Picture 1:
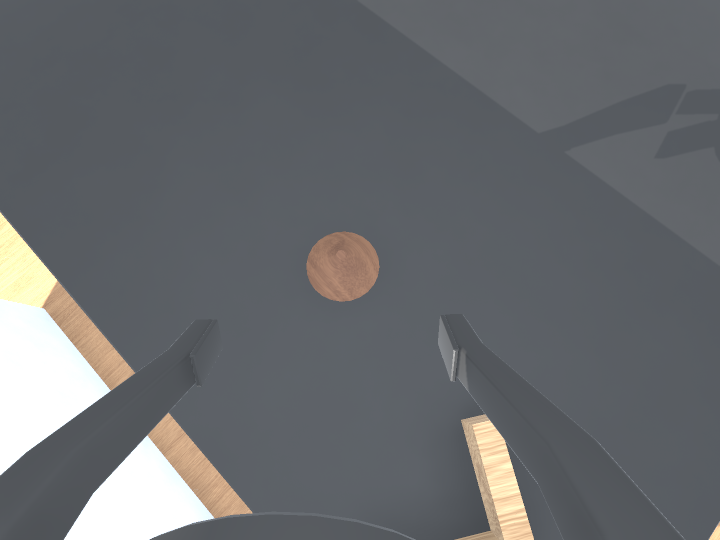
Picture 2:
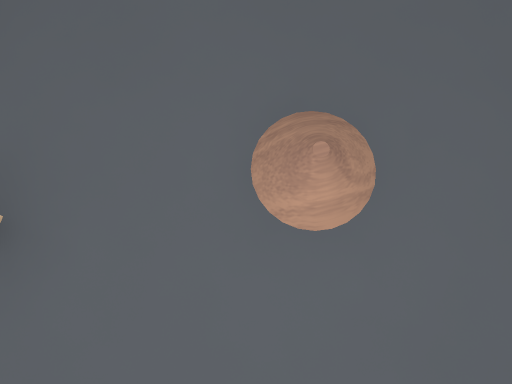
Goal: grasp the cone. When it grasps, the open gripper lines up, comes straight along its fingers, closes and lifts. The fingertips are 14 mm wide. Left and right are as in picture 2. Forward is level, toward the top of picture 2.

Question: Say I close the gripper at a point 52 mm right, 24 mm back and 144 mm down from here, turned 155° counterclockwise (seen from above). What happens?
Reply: A finger hits the table on the way in.
